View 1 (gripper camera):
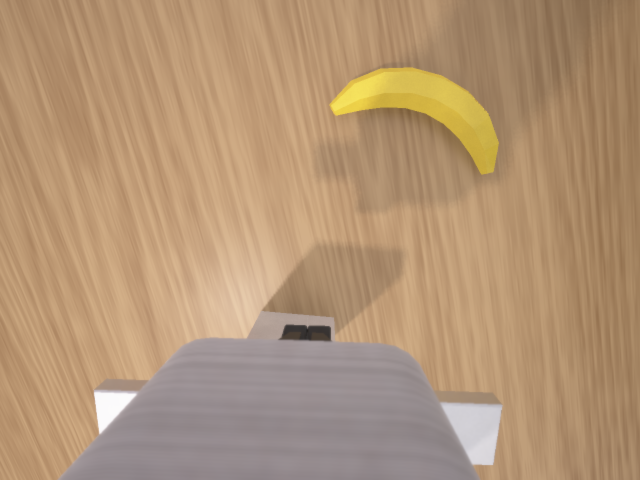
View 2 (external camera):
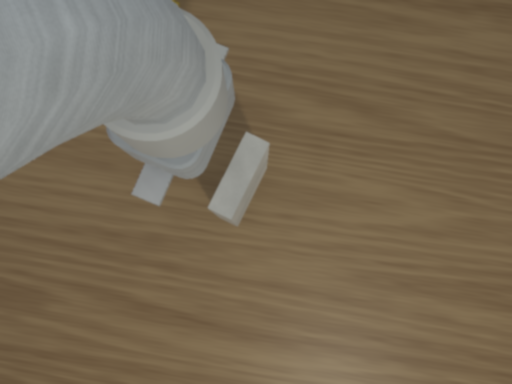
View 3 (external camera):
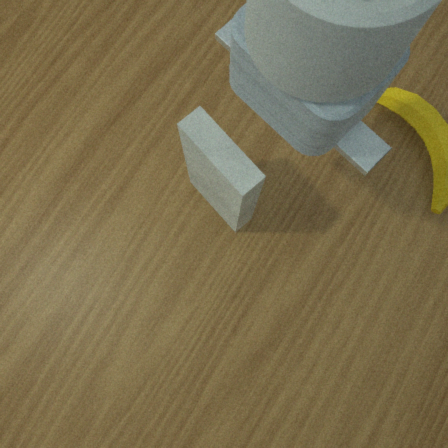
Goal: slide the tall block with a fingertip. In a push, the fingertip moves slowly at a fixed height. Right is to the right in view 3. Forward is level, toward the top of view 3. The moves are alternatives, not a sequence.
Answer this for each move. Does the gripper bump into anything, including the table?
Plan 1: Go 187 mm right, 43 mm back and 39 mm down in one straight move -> No
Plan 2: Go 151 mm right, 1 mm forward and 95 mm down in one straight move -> Yes
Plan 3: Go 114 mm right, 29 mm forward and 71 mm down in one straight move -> No
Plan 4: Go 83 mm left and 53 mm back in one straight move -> Yes
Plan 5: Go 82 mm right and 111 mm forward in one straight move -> No
